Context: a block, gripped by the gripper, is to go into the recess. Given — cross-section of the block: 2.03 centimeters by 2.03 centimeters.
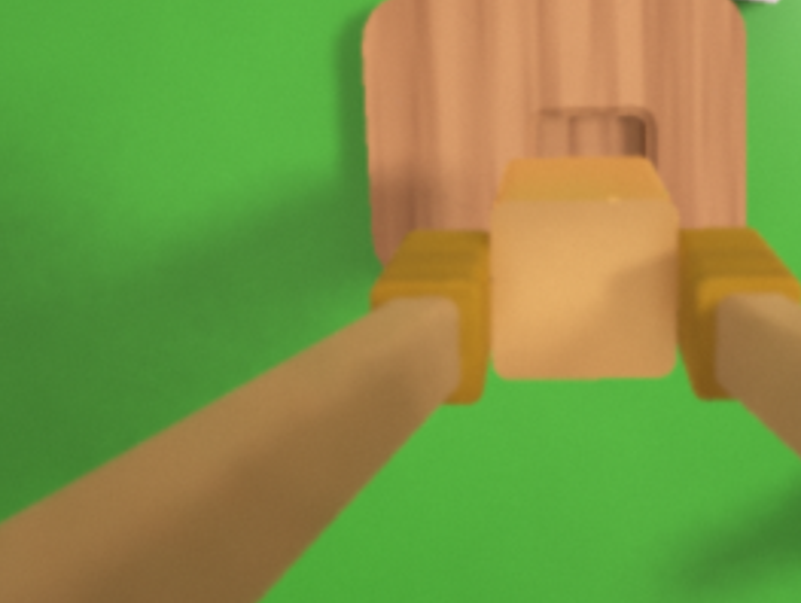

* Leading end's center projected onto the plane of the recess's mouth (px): [565, 172]
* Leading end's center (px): [579, 230]
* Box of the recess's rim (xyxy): [535, 115, 648, 228]

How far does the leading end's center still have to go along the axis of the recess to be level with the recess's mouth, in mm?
Hard to tell from nearly end-on: probably 39 to 56 mm. A look from the side would settle it.

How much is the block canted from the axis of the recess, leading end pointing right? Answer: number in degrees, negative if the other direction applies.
1.7
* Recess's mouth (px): [592, 172]

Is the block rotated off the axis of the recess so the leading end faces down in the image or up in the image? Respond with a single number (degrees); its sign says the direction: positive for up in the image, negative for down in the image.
2.5

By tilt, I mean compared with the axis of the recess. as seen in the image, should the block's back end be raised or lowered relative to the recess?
it should be raised.
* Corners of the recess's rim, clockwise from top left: [535, 118], [646, 115], [648, 224], [538, 228]
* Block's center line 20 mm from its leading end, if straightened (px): [588, 270]
